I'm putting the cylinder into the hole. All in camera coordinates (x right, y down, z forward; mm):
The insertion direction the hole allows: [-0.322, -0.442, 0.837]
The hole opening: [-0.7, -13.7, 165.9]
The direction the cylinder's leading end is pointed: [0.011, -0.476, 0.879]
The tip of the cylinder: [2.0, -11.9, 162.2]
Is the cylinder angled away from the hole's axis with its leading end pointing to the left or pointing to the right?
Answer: right

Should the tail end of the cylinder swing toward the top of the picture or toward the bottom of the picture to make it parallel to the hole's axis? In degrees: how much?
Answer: up, 1 degree

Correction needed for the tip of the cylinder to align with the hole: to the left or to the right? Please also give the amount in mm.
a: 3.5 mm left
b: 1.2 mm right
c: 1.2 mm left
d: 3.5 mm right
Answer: c
